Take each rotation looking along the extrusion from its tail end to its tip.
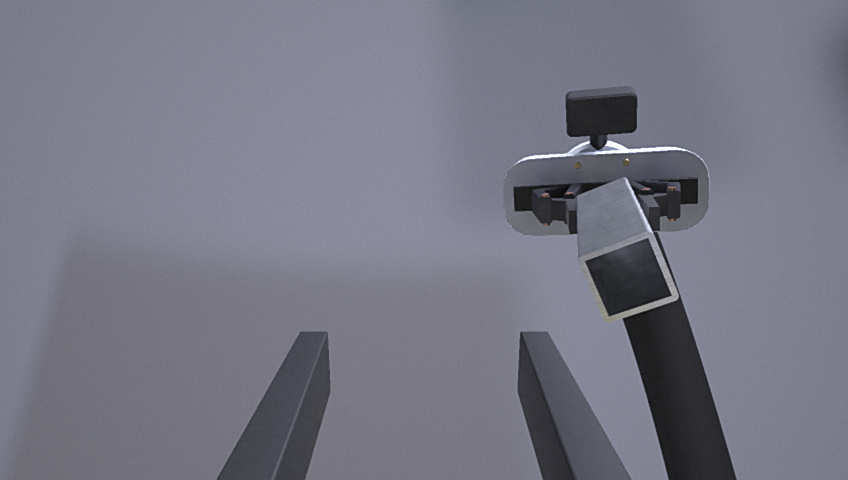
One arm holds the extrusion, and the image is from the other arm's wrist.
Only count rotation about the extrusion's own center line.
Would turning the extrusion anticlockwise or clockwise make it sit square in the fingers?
Anticlockwise
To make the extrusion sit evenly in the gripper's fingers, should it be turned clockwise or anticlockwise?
Anticlockwise
